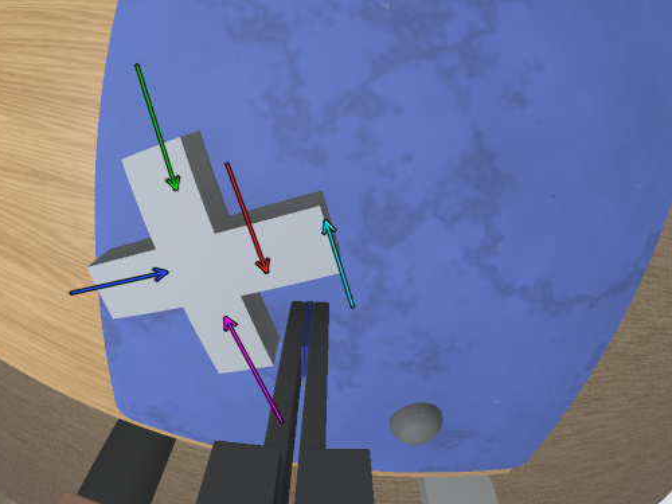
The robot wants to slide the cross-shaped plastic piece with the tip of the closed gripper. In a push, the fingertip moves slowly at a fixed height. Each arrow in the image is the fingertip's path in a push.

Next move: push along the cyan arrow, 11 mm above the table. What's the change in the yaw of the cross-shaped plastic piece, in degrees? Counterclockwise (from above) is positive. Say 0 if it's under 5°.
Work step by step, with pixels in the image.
The push goes from [352, 306] to [325, 221].
In the image, it goes mostly up.
The center of mass is at [205, 261].
The push's line passes right of the center of mass.
Pushing up, right of the center of mass, turns it counterclockwise.
Answer: 21
